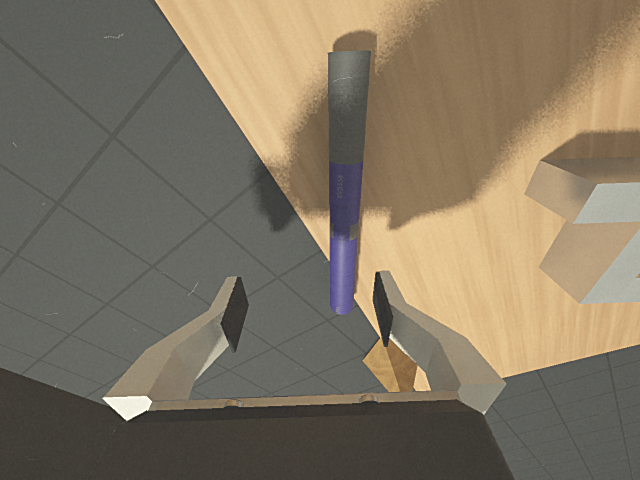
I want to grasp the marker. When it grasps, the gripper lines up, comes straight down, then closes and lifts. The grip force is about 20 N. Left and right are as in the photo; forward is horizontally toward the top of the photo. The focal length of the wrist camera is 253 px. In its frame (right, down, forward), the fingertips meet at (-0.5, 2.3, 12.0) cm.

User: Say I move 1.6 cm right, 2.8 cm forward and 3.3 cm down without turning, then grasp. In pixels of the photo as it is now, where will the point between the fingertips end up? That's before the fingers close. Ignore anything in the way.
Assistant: (339, 204)

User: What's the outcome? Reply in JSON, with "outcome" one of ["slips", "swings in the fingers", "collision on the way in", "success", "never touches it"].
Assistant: {"outcome": "success"}

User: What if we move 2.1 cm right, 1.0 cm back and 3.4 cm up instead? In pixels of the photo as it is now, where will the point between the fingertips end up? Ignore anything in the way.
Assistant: (361, 368)

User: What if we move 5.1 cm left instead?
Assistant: (202, 289)

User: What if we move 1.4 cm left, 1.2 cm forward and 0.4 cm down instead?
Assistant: (279, 264)

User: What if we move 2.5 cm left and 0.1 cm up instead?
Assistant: (256, 291)

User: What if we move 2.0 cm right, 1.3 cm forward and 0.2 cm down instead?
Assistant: (352, 263)

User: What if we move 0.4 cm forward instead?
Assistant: (309, 283)
